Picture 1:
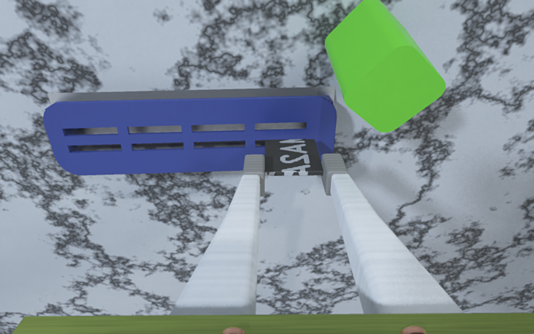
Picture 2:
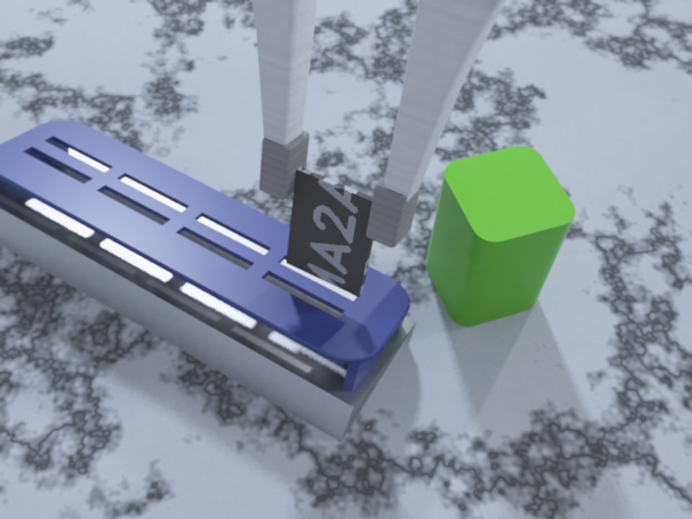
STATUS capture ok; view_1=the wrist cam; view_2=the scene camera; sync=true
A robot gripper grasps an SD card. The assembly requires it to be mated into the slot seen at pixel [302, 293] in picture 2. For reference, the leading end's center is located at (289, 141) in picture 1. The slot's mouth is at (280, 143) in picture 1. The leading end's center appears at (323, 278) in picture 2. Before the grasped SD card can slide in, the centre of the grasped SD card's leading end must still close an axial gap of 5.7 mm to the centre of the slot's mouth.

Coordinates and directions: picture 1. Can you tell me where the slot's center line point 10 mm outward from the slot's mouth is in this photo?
(282, 151)

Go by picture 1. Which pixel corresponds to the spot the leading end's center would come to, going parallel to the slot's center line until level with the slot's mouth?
(288, 136)

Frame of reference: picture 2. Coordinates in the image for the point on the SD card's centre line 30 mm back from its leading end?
(336, 191)

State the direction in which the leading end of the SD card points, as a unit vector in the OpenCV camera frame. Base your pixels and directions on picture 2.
[-0.13, 0.77, 0.63]

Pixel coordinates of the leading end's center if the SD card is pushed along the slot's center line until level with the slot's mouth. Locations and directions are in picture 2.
(320, 293)

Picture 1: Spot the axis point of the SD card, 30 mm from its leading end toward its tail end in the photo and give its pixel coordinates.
(293, 171)

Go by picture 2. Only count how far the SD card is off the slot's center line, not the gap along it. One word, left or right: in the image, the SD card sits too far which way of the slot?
right

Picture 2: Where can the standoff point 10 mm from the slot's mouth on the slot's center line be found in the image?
(307, 268)

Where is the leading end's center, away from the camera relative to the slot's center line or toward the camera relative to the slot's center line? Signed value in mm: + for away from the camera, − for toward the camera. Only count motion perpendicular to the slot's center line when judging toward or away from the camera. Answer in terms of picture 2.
1.8

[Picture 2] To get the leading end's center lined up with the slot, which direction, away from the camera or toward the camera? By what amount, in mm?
Toward, 1.8 mm

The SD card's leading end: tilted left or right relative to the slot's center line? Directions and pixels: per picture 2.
Right

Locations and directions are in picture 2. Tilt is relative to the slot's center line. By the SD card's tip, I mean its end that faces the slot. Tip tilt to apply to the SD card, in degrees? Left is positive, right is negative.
+2°

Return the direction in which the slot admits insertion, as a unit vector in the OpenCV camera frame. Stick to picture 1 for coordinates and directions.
[-0.04, -0.48, 0.88]

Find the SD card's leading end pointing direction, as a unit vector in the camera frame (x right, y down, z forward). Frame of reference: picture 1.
[0.00, -0.48, 0.88]

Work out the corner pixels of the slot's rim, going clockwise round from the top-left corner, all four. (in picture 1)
(255, 140), (306, 138), (306, 146), (255, 147)

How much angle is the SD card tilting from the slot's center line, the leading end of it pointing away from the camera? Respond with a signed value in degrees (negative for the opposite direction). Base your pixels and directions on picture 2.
-1

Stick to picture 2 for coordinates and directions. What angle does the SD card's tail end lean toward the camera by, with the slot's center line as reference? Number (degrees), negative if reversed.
-1

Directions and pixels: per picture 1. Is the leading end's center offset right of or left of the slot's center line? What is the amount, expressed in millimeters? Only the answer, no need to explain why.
Right, 4.6 mm

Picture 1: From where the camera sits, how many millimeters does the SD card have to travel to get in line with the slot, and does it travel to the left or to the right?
4.6 mm, to the left
